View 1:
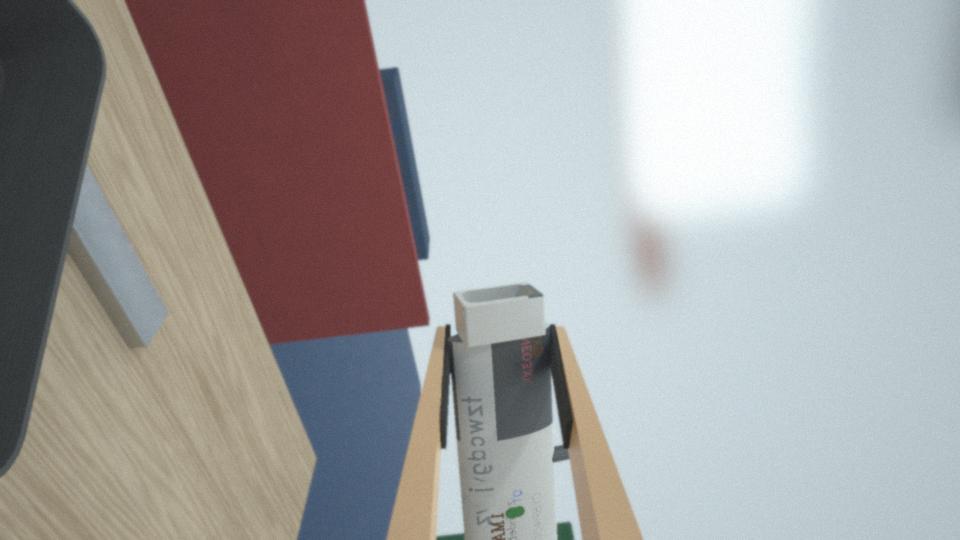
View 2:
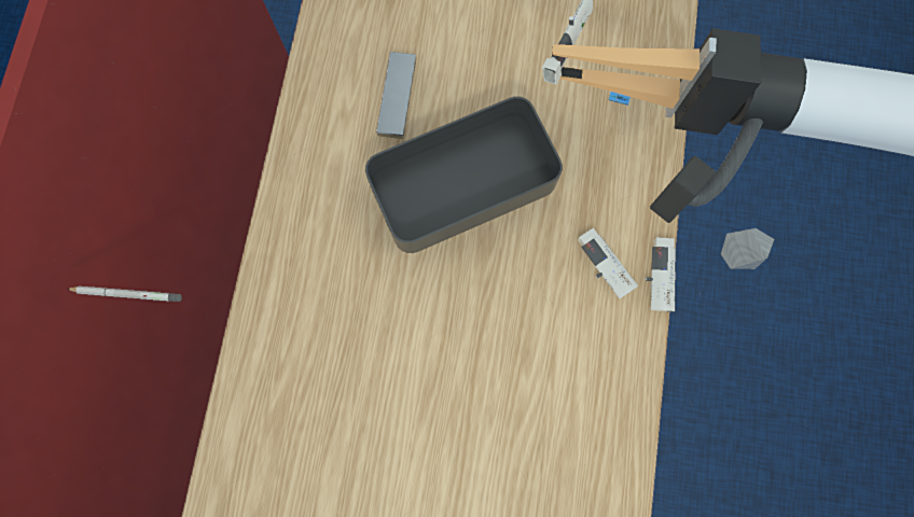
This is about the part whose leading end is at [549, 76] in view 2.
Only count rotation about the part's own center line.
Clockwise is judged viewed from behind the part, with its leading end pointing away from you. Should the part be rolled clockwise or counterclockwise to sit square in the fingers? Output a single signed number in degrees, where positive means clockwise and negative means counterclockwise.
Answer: -14

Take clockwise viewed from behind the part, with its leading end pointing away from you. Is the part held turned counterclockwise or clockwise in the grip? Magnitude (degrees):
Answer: clockwise, 14 degrees

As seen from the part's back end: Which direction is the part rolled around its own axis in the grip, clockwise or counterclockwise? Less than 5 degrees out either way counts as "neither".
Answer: clockwise

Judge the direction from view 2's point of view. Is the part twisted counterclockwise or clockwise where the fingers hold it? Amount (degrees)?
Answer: counterclockwise, 14 degrees
